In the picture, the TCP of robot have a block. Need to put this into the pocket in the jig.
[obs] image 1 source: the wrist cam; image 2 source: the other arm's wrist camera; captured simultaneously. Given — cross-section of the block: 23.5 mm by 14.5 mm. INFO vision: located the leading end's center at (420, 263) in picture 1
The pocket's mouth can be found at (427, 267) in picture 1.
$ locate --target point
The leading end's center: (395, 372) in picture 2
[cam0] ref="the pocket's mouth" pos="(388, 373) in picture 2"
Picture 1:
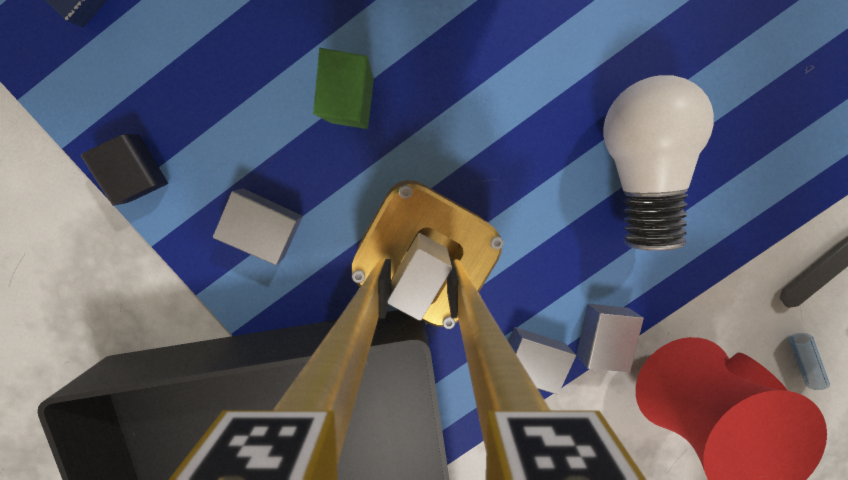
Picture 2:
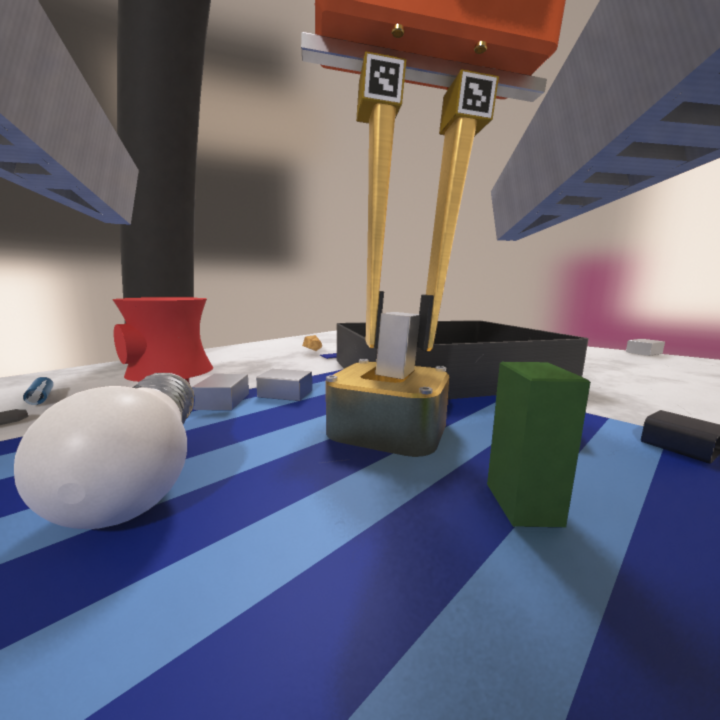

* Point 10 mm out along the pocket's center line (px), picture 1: (429, 273)
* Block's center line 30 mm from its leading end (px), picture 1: (419, 285)
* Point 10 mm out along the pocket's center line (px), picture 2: (389, 354)
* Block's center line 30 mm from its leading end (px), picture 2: (401, 314)
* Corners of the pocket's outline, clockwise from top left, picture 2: (357, 378), (378, 364), (416, 368), (401, 383)
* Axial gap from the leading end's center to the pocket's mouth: 0.9 mm
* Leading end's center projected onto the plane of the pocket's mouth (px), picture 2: (395, 374)
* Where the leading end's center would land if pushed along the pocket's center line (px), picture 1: (419, 263)

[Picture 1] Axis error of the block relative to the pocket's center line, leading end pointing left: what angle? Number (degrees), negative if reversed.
-4

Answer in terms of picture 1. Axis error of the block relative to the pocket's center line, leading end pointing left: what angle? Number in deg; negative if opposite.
-4

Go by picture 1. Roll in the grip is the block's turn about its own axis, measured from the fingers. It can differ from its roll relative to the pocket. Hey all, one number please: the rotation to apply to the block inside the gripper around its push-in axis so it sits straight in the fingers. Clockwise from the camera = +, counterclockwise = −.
-30°

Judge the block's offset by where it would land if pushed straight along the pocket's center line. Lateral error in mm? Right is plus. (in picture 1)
-2.6 mm

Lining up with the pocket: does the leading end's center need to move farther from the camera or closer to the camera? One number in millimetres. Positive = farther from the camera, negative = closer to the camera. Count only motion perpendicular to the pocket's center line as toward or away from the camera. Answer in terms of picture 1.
2.6

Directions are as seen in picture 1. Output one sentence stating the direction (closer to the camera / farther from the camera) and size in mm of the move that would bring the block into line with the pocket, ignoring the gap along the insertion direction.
Move it 2.6 mm farther from the camera.
